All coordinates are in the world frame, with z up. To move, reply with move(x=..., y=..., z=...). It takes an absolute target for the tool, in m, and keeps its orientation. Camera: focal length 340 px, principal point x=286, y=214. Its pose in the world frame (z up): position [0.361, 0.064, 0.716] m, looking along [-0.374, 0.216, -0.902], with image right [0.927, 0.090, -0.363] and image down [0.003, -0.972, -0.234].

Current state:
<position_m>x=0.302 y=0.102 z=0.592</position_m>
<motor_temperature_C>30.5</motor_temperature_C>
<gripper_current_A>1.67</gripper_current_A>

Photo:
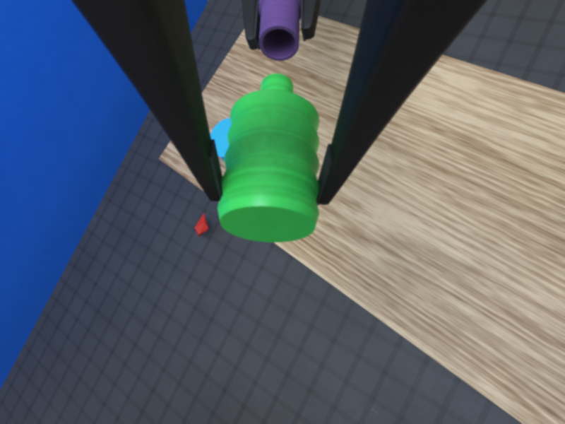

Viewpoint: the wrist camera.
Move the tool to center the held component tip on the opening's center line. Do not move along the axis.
move(x=0.304, y=0.103, z=0.596)
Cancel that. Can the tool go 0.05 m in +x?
move(x=0.352, y=0.102, z=0.592)
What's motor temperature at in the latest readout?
30.5 C
